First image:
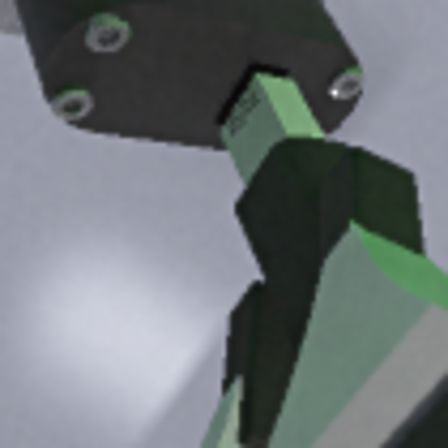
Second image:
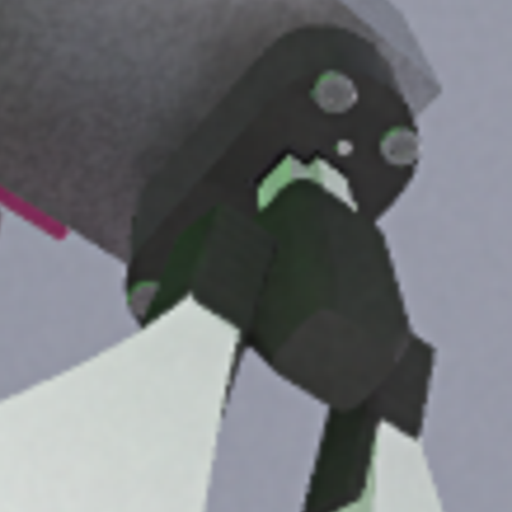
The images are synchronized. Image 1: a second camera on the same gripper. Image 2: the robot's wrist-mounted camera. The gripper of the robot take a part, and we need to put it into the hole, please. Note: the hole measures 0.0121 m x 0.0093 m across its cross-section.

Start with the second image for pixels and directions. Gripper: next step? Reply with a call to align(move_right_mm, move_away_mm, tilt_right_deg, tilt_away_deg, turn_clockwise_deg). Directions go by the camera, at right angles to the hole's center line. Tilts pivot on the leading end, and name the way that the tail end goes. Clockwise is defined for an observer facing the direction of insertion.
align(-0.1, 0.0, 1, 0, 0)
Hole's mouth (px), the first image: (251, 96)
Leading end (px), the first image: (255, 105)
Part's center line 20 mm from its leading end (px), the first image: (305, 204)
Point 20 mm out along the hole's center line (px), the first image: (300, 194)
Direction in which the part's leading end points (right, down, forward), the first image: [-0.37, -0.68, 0.64]
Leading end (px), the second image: (306, 195)
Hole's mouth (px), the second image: (304, 189)
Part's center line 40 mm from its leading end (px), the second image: (330, 335)
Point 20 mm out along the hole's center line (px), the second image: (316, 250)
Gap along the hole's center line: 2.0 mm
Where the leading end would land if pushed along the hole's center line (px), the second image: (305, 189)
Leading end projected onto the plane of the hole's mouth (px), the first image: (251, 96)
